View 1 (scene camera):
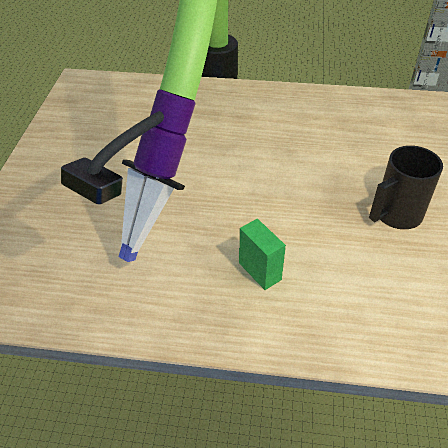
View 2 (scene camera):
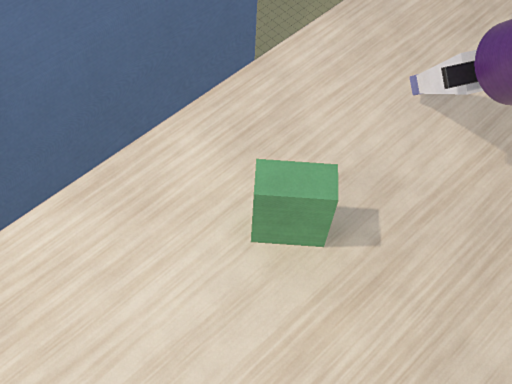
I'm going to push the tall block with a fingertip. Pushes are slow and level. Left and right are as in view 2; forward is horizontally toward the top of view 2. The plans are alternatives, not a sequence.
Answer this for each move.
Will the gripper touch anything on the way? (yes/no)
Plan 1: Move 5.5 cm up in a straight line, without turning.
no
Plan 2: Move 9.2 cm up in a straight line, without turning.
no
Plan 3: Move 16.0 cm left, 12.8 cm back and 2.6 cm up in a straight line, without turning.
yes
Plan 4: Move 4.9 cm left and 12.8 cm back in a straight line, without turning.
no
